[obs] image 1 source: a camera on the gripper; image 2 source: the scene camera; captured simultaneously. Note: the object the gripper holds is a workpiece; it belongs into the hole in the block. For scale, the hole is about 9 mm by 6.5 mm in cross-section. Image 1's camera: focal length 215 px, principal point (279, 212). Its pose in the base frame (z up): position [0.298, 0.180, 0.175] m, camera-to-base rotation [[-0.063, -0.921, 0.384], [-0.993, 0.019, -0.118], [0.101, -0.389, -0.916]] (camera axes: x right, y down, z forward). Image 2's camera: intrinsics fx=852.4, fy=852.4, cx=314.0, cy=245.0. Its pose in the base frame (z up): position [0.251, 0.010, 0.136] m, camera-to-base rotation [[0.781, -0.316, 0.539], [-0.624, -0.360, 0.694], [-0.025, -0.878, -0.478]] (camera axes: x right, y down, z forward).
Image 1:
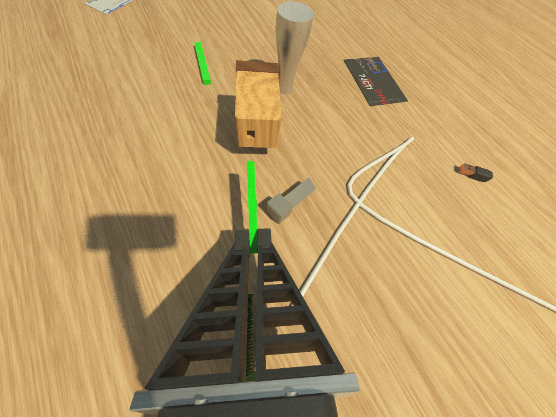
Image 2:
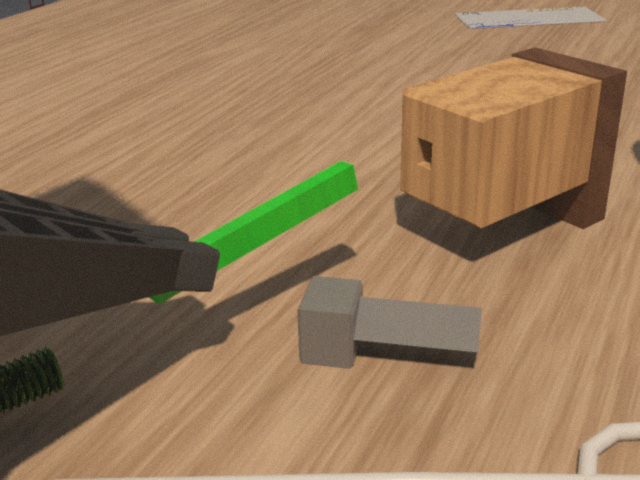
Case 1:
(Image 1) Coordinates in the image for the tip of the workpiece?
(250, 163)

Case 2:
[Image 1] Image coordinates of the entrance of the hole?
(250, 134)

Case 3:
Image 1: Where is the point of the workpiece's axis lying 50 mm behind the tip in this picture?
(253, 227)

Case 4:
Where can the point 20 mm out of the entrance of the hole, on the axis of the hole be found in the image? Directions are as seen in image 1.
(250, 154)

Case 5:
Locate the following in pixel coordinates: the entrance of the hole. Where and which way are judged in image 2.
(424, 153)

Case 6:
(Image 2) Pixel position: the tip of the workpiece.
(349, 175)

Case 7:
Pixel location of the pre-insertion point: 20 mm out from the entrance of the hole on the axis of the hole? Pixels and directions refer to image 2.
(375, 170)

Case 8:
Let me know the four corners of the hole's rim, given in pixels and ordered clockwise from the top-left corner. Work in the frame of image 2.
(417, 137), (432, 142), (431, 170), (416, 164)

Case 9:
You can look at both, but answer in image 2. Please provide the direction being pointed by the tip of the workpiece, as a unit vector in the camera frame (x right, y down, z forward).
[0.75, -0.45, 0.48]

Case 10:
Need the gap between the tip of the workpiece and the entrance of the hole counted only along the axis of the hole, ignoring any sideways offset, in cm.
3.0 cm

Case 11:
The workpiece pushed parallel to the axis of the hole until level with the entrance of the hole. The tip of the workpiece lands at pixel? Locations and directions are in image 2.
(424, 149)

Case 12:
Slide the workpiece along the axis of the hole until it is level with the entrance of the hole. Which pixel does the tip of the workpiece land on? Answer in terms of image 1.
(250, 133)

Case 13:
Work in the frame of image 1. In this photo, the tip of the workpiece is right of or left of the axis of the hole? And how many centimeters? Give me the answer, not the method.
0.0 cm

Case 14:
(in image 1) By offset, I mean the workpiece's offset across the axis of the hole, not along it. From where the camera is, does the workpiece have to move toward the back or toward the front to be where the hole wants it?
back

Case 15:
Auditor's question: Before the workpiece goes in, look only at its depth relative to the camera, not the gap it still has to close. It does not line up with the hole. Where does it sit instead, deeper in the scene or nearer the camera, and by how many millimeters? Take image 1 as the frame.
Nearer the camera, 2 mm

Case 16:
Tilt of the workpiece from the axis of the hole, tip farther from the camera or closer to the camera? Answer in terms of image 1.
closer

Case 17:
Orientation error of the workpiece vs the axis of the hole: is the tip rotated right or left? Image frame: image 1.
left

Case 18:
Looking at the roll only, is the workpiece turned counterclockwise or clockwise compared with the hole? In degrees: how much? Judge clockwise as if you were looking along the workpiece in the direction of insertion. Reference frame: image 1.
counterclockwise, 6 deg
